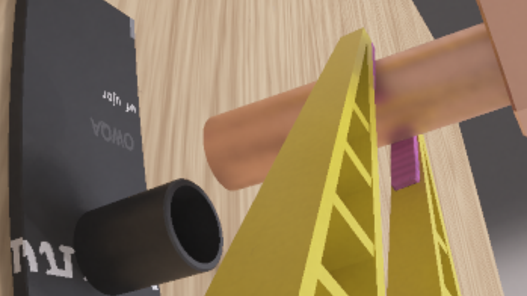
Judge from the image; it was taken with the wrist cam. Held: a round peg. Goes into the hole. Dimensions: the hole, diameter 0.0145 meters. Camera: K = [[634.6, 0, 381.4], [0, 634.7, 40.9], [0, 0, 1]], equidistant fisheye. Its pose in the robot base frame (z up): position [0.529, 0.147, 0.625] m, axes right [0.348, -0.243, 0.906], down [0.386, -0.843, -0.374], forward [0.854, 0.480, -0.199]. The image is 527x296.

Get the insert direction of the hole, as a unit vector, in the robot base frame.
[0.00, 0.00, -1.00]
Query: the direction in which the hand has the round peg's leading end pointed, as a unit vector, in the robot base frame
[-0.04, 0.04, -1.00]
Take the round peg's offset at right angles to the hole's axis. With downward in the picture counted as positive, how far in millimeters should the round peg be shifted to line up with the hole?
+10.3 mm
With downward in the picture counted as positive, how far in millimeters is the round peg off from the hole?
-10.3 mm
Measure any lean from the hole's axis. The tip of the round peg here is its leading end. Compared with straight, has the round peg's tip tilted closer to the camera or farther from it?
Closer to the camera.
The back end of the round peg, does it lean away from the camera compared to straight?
Yes
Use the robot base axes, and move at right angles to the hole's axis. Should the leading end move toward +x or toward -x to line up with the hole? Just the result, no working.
-x
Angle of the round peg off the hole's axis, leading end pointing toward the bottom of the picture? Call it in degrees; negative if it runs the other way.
-3
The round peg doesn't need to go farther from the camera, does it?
No, it doesn't.
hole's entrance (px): [196, 224]
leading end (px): [224, 153]
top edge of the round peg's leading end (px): [212, 116]
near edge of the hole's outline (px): [175, 233]
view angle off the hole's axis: 57°
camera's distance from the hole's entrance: 11.5 cm
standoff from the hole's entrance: 6.5 mm
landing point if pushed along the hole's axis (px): [195, 164]
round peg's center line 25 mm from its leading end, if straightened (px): [346, 106]
